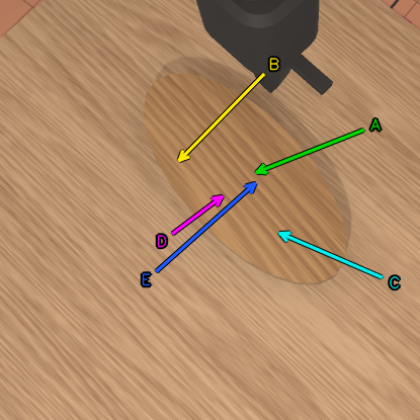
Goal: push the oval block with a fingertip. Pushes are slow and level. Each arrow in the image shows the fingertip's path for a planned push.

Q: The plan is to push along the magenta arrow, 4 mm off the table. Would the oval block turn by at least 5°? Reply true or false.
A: false
